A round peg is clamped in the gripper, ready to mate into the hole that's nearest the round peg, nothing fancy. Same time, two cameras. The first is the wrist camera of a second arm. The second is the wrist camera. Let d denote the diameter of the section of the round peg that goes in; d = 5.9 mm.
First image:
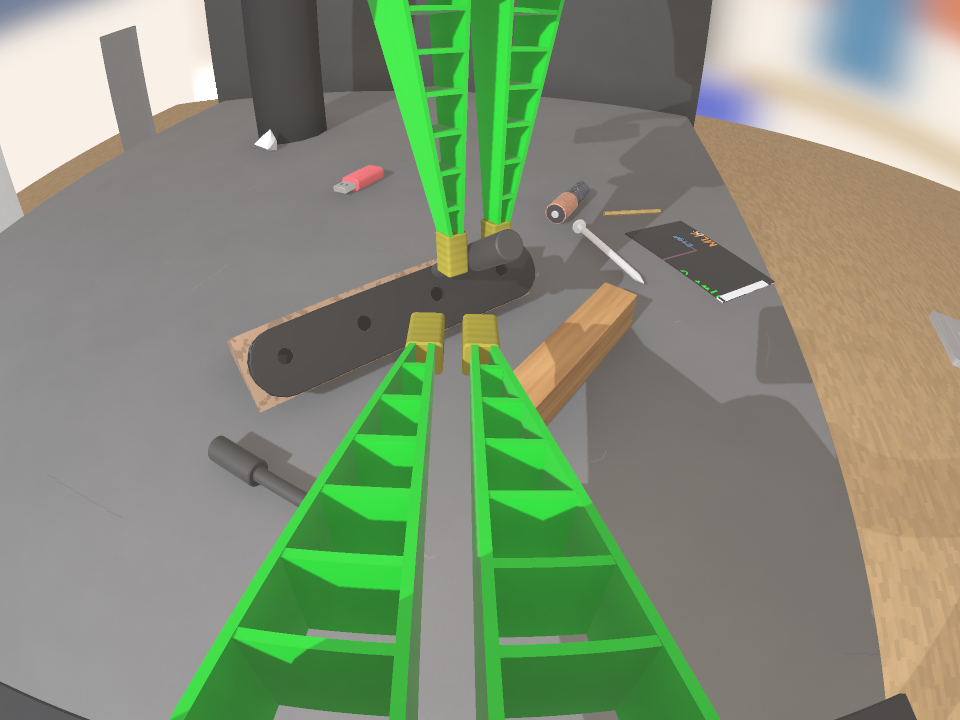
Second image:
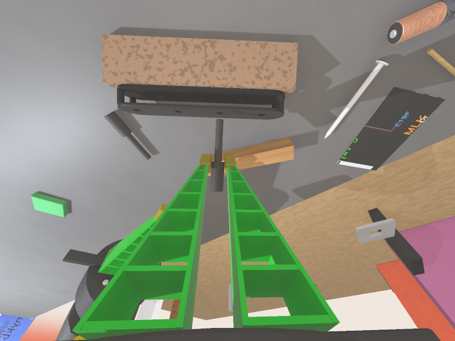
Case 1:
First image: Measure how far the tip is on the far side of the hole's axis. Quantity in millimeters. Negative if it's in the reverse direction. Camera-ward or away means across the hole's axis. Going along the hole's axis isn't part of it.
-0.7
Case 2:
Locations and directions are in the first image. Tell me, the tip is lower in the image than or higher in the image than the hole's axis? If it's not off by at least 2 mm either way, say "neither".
higher
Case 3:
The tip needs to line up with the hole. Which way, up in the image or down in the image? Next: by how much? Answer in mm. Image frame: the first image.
9.6 mm down
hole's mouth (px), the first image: (437, 293)
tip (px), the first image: (438, 270)
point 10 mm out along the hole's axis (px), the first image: (447, 291)
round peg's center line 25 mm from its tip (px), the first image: (465, 260)
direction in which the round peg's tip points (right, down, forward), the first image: [-0.49, -0.02, 0.87]
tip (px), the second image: (219, 119)
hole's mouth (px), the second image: (220, 113)
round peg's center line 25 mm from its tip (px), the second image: (218, 151)
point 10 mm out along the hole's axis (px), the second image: (220, 125)
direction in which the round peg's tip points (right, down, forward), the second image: [0.05, -1.00, -0.05]
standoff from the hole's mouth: 7.8 mm
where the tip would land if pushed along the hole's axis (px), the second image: (220, 109)
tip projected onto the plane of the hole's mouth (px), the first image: (430, 272)
